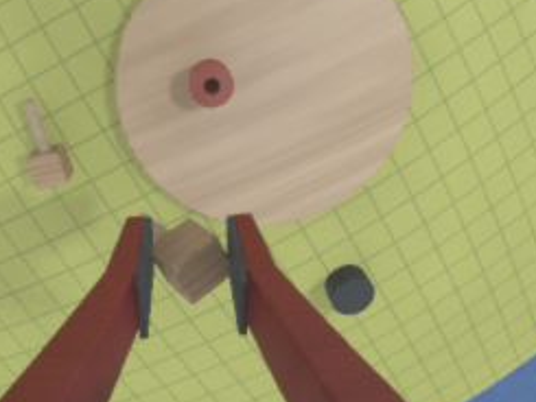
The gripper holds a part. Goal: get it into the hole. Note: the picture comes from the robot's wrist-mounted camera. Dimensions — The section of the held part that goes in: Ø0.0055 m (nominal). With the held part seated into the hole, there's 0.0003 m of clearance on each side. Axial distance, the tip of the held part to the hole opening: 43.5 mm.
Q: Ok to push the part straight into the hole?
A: No. Tilt the part's back end 29.3° to the left and 2.1° further from the camera, pivoting on its tip. Move the part 22.0 mm to the right and 32.1 mm nearer to the camera. Then guide it straight in.

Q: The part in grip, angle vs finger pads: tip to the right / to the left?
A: left
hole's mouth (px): (211, 86)
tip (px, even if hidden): (141, 221)
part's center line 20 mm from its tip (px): (174, 247)
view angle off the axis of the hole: 11.9°
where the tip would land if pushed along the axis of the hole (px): (149, 170)
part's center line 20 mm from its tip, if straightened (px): (135, 253)
